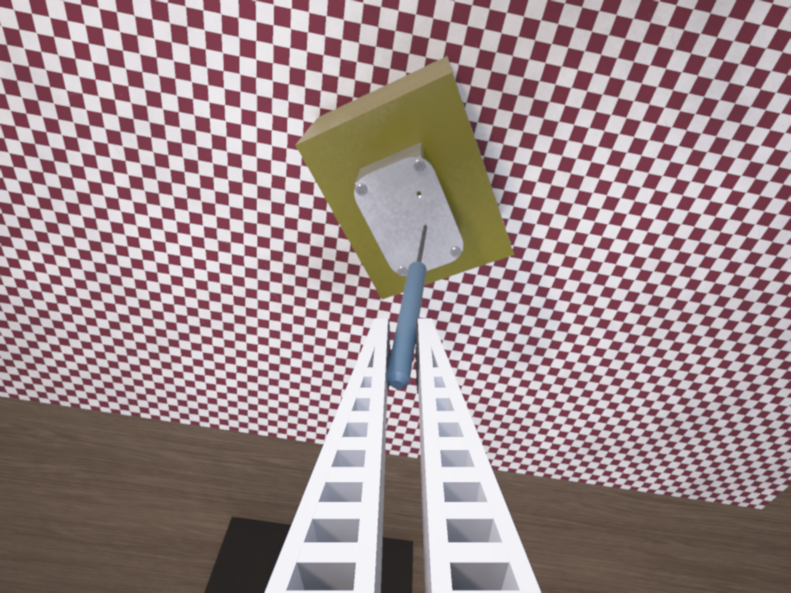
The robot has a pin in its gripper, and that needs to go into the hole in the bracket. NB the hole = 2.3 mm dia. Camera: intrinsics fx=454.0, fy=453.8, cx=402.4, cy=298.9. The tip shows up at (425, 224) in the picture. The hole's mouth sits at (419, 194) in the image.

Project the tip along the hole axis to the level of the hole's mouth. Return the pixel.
(425, 192)

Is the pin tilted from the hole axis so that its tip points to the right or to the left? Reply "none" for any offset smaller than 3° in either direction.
Right

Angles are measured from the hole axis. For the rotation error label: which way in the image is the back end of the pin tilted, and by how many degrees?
Left, 5°

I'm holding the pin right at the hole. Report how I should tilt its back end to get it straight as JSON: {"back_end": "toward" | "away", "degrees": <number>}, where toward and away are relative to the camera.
{"back_end": "toward", "degrees": 3}

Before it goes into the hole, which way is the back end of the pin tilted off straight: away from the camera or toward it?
The back end is tilted 3° away from the camera.

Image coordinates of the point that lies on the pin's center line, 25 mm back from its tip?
(420, 255)

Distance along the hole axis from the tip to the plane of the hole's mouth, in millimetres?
35.9 mm

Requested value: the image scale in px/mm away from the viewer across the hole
1.9

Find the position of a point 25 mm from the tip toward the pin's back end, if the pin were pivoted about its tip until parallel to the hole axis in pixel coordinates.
(425, 253)

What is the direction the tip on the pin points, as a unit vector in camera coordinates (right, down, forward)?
[0.12, -0.61, 0.79]
